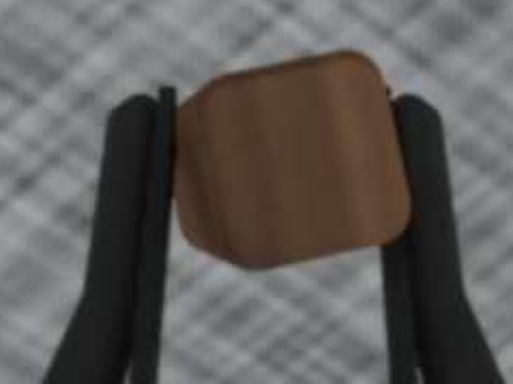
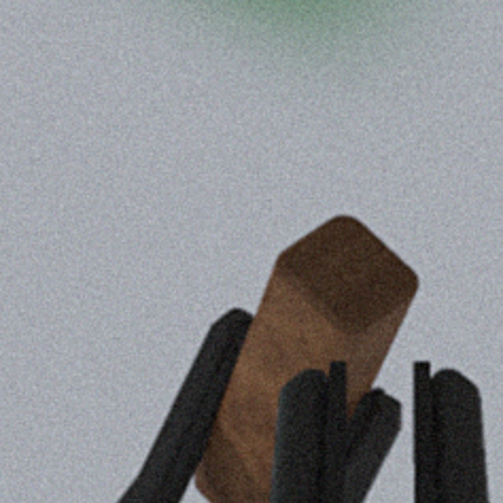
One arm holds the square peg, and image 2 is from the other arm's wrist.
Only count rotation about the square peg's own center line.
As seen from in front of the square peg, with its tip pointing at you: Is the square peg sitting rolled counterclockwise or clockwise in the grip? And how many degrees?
12° clockwise
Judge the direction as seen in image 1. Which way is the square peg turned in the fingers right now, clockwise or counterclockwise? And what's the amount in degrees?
12° counterclockwise
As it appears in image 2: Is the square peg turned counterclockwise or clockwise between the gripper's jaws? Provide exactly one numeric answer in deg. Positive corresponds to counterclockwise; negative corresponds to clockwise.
-12
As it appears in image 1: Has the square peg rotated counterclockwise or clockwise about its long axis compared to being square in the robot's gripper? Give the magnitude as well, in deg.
12° counterclockwise
